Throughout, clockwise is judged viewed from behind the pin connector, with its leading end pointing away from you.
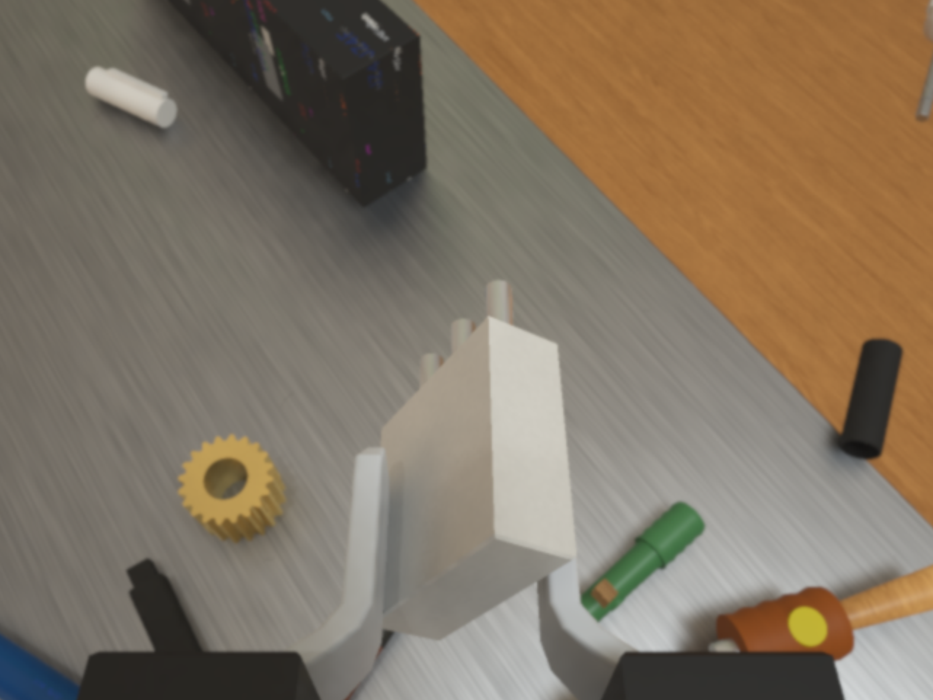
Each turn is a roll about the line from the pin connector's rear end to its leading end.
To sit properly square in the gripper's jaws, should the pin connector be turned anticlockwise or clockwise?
anticlockwise
